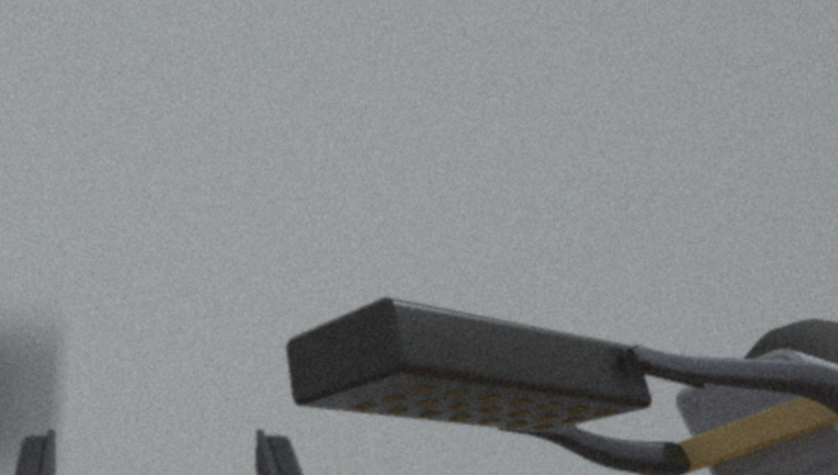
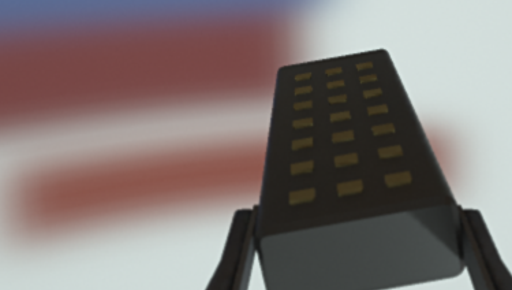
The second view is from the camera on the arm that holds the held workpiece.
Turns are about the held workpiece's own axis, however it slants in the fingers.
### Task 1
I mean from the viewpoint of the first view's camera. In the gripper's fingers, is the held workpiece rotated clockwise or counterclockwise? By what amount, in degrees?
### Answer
Clockwise, 10°

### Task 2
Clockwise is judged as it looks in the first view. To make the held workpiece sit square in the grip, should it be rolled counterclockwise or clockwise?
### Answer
Counterclockwise

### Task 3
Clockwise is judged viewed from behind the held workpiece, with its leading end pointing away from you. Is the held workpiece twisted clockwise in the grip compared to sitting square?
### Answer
No

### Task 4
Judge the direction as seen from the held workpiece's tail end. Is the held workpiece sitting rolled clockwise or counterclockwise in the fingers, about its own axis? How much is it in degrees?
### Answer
Counterclockwise, 10°
